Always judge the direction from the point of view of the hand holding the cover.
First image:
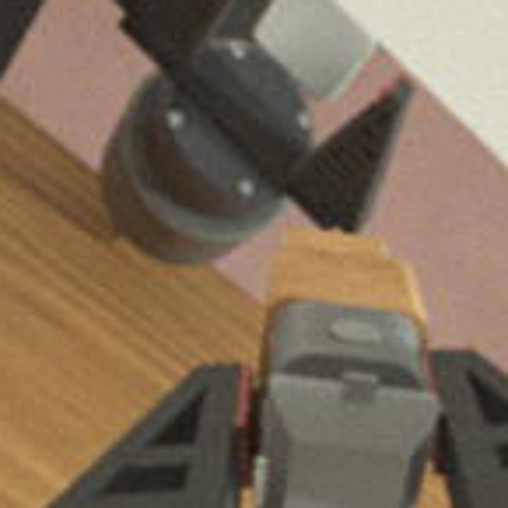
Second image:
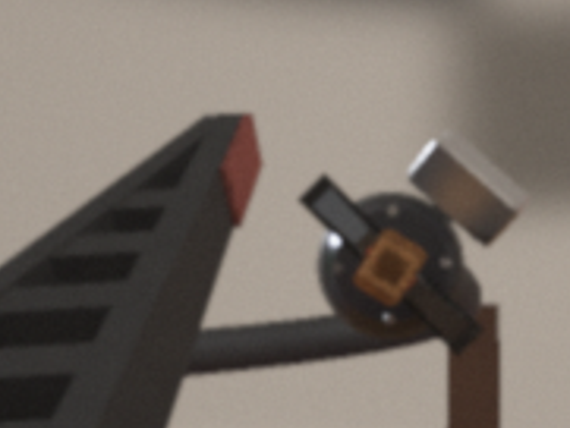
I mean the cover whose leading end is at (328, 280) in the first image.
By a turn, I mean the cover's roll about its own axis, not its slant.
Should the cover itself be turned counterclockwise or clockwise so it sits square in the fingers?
Counterclockwise
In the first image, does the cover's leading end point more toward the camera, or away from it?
Away
